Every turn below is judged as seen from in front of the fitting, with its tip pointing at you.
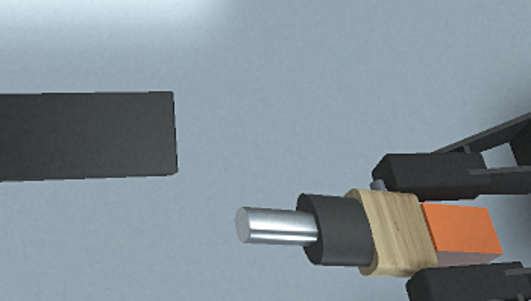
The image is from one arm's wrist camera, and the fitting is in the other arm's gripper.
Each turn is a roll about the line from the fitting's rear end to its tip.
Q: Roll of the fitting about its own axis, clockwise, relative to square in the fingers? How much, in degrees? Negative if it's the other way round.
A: 0
